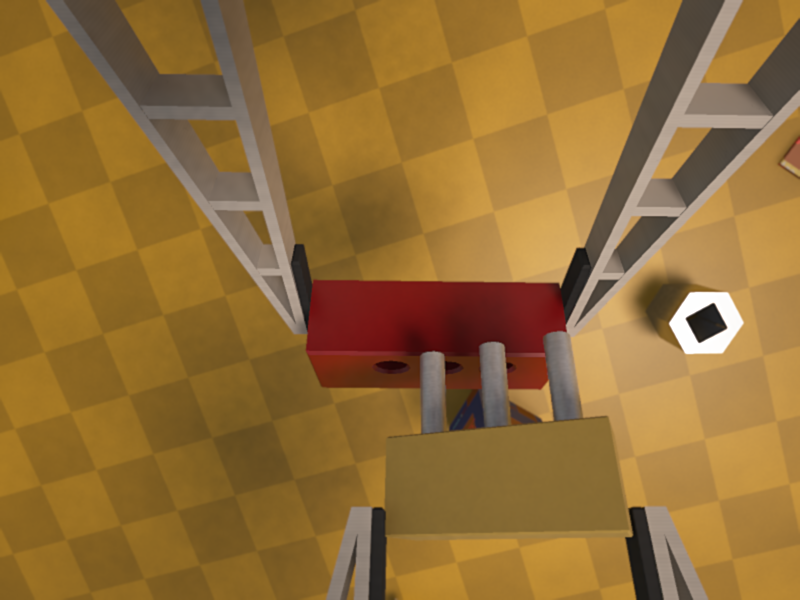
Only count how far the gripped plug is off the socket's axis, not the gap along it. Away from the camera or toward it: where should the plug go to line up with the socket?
Away from it
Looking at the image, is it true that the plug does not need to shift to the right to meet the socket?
Yes
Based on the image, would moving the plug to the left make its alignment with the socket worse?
No
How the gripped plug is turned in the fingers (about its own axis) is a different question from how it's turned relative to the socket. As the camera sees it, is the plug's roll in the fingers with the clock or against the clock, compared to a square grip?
against the clock
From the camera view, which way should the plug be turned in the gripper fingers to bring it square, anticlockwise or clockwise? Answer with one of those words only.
clockwise
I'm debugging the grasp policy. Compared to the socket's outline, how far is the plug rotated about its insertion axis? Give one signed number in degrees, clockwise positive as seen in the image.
-25°
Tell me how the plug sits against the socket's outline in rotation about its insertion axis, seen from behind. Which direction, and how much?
Counterclockwise, 25 degrees
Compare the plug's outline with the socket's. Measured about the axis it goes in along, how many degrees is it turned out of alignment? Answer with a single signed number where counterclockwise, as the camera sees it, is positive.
+25 degrees
